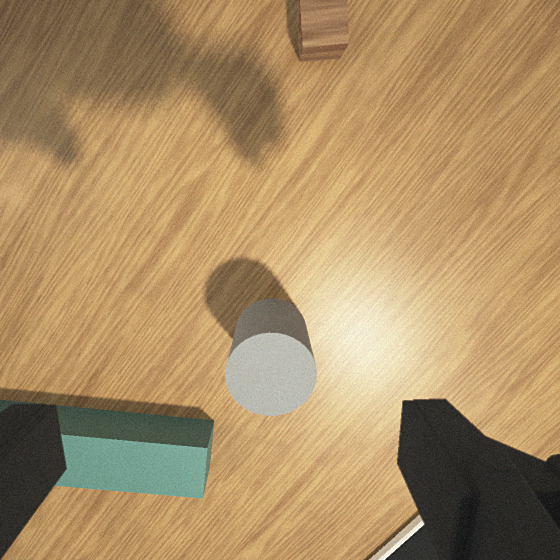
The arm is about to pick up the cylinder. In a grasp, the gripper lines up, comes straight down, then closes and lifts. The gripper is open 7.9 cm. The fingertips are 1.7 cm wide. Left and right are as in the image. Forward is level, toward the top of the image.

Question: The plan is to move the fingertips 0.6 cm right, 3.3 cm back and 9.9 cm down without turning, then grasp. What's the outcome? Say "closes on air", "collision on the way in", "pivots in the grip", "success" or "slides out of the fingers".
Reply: success

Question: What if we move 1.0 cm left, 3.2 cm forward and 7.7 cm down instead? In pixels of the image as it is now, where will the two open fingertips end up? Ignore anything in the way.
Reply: [128, 247] and [319, 246]

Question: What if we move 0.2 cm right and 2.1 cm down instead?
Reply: [108, 389] and [381, 386]

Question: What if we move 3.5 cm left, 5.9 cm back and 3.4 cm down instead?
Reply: [39, 515] and [258, 512]
